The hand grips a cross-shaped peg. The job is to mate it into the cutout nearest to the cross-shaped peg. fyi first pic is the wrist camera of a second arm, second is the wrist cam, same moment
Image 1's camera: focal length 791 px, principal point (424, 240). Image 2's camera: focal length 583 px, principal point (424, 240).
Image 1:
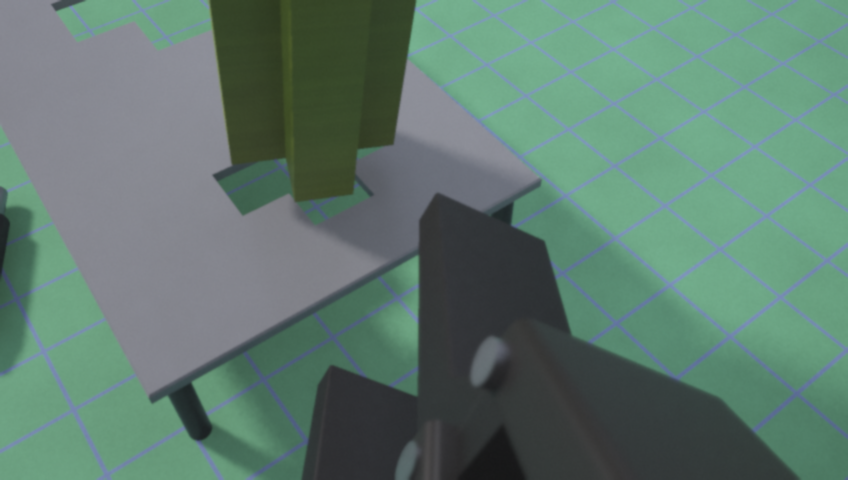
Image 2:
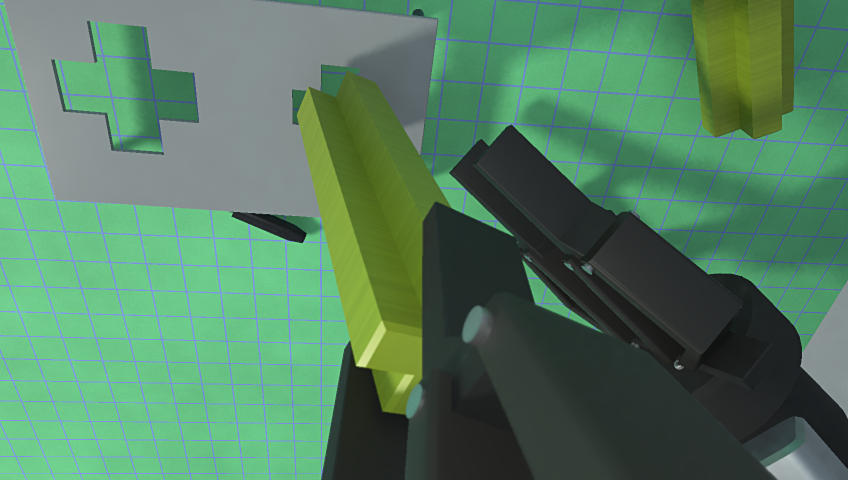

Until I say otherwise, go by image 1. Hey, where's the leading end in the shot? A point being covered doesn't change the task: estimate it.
(309, 135)
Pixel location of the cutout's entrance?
(301, 159)
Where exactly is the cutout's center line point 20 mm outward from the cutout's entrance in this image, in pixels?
(289, 88)
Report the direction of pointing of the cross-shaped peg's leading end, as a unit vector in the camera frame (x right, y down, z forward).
[-0.13, 0.50, 0.85]
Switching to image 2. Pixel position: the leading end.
(343, 115)
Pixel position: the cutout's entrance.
(338, 111)
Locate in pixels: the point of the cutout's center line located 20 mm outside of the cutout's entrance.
(335, 131)
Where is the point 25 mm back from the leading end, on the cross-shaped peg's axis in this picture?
(354, 141)
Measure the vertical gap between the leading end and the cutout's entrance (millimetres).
7.9
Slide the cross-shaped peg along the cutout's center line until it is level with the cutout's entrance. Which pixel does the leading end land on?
(344, 107)
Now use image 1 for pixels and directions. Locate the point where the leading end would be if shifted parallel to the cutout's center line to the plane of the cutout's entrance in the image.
(313, 162)
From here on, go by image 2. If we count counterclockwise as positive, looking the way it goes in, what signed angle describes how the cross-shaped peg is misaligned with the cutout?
-21°
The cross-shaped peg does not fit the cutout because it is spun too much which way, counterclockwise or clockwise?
clockwise
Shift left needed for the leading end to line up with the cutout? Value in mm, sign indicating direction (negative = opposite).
2.1
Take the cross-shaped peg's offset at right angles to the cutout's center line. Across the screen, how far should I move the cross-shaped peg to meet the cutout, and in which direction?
2.1 mm to the left
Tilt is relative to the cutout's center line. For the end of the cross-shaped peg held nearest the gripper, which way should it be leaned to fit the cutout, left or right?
left
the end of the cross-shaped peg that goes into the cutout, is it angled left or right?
left
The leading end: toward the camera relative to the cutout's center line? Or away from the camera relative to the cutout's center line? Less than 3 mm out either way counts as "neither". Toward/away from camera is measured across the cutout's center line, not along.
neither
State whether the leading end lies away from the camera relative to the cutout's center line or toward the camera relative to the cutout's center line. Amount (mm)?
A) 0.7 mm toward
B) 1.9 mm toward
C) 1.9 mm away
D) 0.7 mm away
B
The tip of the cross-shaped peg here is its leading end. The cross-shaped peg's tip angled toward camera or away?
away
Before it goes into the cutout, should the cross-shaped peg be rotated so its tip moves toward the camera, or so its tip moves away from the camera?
It should be rotated so its tip moves toward the camera.
